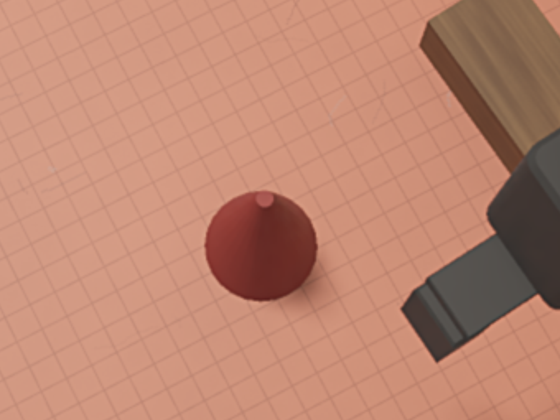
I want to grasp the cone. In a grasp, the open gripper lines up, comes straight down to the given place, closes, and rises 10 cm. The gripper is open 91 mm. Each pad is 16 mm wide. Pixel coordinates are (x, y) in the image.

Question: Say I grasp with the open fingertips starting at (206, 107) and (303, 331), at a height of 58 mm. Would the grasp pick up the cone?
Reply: Yes
